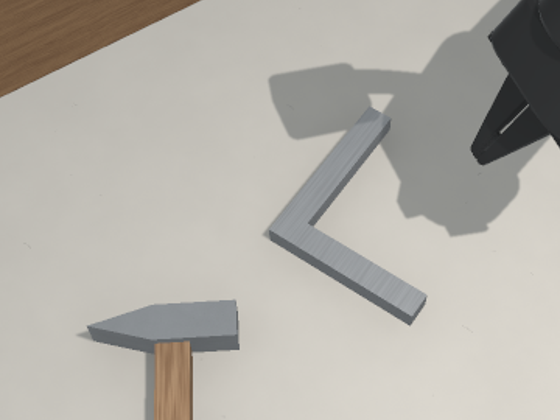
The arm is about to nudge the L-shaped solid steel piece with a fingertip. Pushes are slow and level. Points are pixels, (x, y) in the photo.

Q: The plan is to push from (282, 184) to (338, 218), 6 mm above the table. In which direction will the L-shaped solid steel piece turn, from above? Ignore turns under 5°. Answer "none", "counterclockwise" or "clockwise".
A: none
